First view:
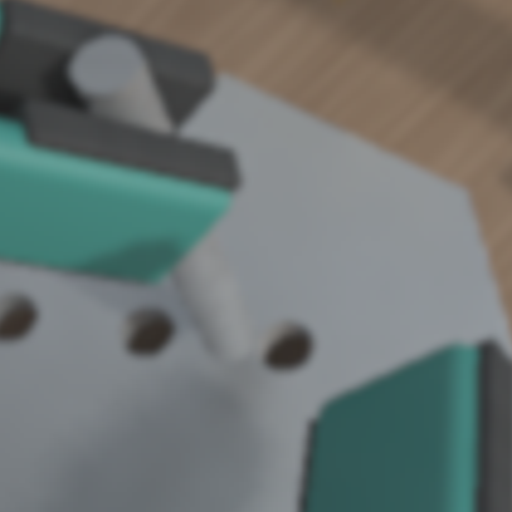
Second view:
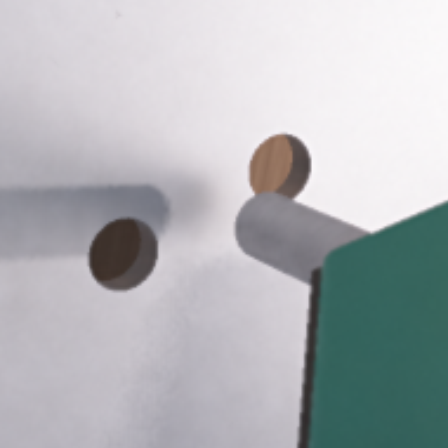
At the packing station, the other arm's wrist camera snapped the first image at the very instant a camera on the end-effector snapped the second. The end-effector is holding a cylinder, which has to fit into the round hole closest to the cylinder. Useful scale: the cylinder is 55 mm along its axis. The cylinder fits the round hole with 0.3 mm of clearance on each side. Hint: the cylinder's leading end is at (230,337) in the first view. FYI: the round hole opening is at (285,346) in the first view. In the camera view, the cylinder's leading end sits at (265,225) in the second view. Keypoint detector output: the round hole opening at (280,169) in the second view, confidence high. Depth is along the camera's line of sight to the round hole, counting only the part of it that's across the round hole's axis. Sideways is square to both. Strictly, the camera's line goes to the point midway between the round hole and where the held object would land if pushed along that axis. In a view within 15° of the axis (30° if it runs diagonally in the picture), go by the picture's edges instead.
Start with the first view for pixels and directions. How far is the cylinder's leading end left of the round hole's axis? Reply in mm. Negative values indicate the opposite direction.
6.4
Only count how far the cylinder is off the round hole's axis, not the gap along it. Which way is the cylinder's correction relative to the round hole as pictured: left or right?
Right
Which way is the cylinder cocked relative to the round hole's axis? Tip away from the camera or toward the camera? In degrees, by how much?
toward, 3°
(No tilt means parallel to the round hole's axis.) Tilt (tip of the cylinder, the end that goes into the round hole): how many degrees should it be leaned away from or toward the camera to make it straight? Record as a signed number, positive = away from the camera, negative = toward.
3°
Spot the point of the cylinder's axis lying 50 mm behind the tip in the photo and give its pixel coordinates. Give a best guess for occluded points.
(119,95)
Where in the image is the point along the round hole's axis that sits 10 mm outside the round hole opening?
(272,311)
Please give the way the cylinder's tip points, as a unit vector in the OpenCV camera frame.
[0.07, 0.41, 0.91]
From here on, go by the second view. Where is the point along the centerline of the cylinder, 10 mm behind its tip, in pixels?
(312,246)
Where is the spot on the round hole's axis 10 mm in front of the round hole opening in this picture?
(329,190)
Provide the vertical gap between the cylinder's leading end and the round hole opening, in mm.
5.5 mm
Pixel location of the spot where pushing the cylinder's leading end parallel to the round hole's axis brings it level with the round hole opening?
(239,213)
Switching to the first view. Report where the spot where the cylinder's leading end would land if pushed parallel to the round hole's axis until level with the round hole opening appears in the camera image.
(238,356)
